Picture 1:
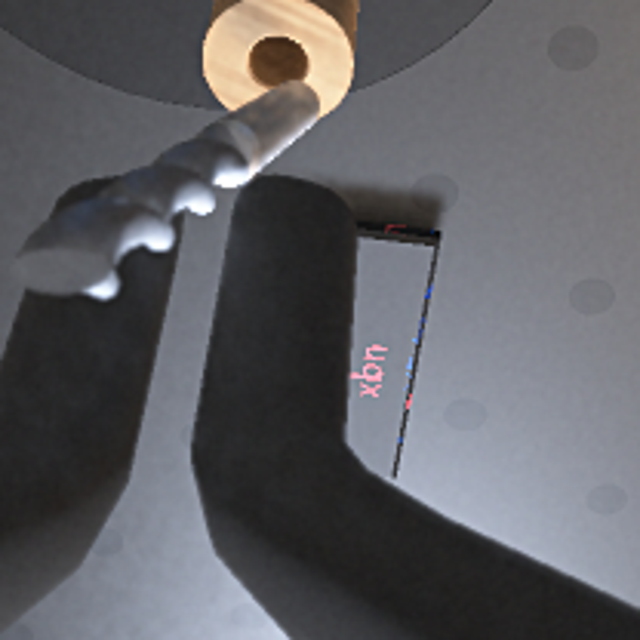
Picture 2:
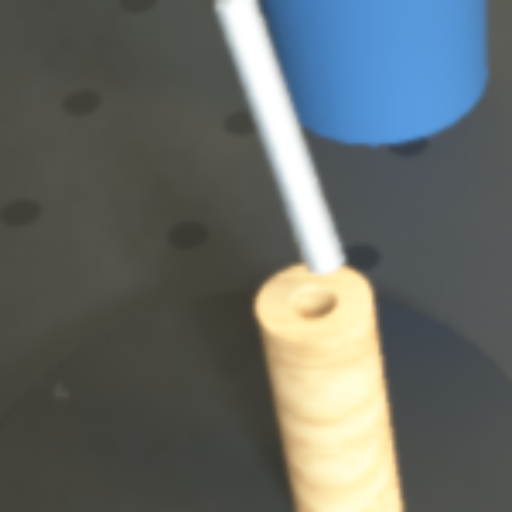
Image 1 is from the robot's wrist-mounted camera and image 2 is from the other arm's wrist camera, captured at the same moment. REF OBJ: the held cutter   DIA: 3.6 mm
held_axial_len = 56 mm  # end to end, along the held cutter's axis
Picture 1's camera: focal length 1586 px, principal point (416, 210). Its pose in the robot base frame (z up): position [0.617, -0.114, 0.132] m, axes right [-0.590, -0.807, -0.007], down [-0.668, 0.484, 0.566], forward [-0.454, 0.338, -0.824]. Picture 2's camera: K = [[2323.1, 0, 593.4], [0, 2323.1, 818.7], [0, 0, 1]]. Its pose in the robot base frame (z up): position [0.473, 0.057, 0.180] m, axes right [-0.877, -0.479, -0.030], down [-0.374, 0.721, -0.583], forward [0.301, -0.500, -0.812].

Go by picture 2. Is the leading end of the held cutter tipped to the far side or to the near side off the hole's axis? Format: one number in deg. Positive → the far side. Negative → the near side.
-23

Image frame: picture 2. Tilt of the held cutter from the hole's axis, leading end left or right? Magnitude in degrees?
10° right

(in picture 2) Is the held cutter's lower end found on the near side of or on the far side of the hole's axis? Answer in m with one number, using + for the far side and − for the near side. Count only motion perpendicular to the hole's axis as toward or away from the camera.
-0.0006

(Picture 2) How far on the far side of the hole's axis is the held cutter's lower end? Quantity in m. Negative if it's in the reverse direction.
-0.0006

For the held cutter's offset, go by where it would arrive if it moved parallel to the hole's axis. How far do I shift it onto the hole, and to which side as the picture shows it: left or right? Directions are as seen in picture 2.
1.7 mm to the left

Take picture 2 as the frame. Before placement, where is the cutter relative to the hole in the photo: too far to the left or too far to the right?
It's too far to the right.
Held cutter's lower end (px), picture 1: (294, 105)
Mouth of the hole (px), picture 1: (277, 62)
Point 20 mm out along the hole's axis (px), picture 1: (252, 224)
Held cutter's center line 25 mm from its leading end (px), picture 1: (226, 153)
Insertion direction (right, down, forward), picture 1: [0.01, -0.57, 0.82]
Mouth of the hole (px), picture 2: (314, 302)
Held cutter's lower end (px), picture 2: (327, 268)
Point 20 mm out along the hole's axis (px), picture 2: (284, 124)
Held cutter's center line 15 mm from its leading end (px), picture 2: (271, 109)
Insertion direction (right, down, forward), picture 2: [0.03, 0.58, 0.81]
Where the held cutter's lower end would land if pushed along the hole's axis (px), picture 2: (332, 303)
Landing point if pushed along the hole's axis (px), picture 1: (298, 75)
